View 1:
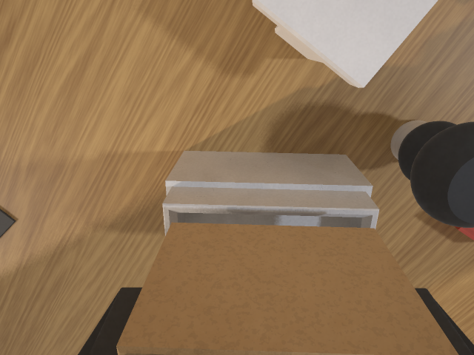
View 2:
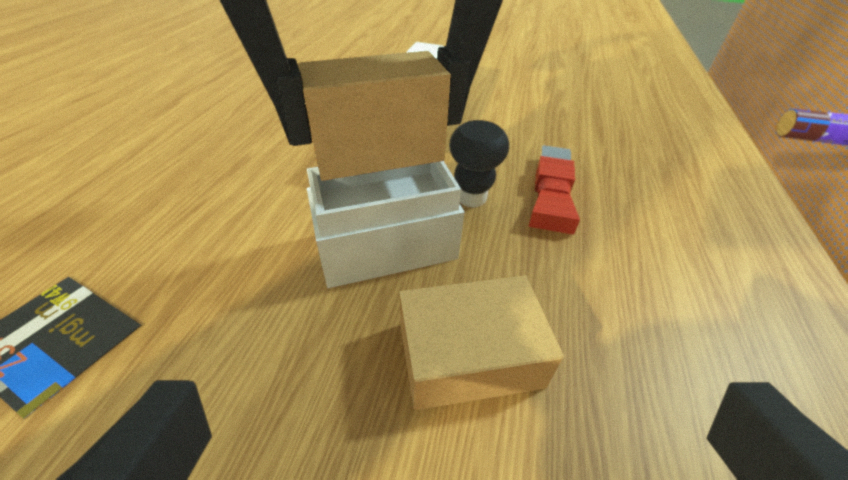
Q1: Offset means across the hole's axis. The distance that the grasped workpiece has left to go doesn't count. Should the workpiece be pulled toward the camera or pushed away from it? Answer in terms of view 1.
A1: pushed
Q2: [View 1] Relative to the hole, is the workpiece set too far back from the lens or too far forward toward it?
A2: Too far forward toward the lens, 4.5 mm.
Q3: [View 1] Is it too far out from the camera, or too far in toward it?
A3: Too far in toward the camera, 4.5 mm.
